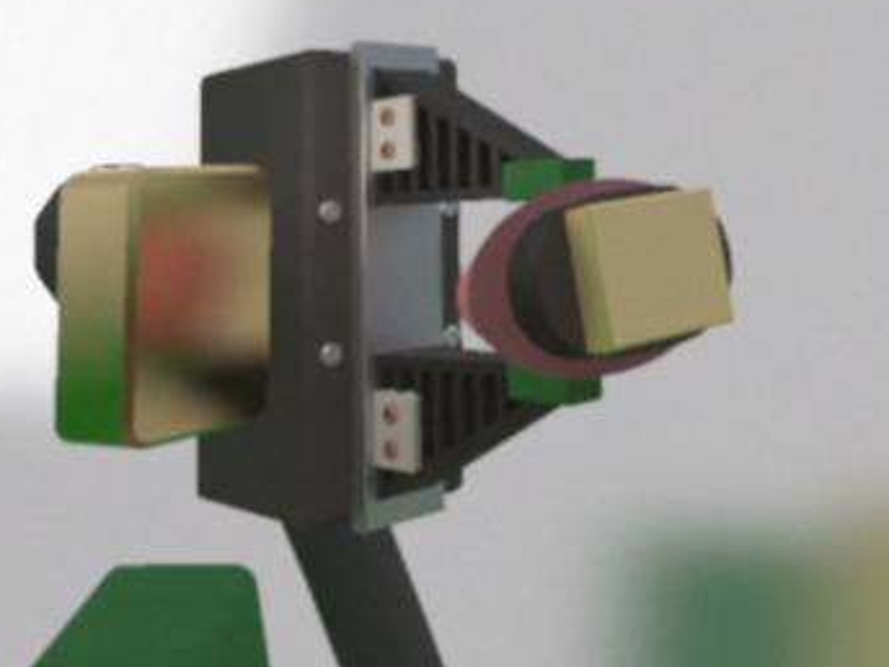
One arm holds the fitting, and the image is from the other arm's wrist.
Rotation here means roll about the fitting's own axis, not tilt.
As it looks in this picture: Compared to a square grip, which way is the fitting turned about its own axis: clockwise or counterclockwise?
counterclockwise
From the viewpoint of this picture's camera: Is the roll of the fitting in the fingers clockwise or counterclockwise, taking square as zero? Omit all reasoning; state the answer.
counterclockwise
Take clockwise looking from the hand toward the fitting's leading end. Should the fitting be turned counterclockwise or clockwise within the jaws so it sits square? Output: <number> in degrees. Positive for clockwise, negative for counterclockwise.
-6
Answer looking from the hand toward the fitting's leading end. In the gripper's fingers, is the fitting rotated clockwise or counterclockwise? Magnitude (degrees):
6° clockwise
